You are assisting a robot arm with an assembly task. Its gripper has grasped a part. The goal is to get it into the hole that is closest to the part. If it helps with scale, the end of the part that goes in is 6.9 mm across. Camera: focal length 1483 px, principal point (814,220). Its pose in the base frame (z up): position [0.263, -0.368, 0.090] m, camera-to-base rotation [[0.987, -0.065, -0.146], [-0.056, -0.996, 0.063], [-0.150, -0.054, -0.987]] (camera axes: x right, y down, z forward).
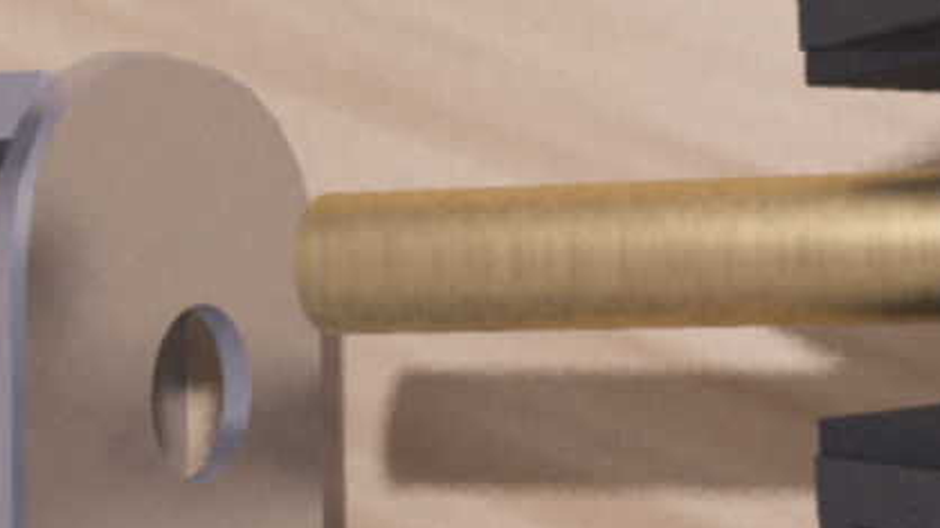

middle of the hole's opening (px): (203,392)
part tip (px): (331,264)
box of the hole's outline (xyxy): [151, 304, 250, 483]
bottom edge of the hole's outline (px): (204,482)
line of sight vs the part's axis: 61°
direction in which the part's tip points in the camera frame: [-0.98, 0.03, 0.19]
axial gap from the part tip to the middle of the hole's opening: 8.1 mm
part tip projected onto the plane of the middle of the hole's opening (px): (177,270)
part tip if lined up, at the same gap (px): (354,388)
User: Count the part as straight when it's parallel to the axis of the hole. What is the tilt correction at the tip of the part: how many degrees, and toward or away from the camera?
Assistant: 2° toward the camera
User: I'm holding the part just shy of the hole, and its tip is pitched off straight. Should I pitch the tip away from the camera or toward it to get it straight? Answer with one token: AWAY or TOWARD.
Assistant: TOWARD
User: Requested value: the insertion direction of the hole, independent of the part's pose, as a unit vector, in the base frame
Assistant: [-1.00, 0.02, 0.00]
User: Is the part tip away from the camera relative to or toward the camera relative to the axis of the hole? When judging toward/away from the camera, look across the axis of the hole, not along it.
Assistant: toward
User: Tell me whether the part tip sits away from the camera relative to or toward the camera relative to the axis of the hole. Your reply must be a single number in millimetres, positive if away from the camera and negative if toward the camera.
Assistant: -2.3
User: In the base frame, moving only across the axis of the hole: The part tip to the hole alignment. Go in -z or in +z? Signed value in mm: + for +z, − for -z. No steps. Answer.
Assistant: -2.3
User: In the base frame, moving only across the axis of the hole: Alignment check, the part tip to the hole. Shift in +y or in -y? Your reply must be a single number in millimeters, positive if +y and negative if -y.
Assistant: -6.2
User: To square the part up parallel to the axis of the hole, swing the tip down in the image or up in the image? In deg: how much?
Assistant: down, 1°
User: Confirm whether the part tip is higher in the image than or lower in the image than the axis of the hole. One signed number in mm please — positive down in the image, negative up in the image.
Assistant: -6.2
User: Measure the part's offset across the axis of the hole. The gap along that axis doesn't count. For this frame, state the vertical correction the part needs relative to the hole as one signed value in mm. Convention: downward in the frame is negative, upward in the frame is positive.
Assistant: -6.2 mm
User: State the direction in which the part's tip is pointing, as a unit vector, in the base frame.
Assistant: [-1.00, 0.03, -0.04]
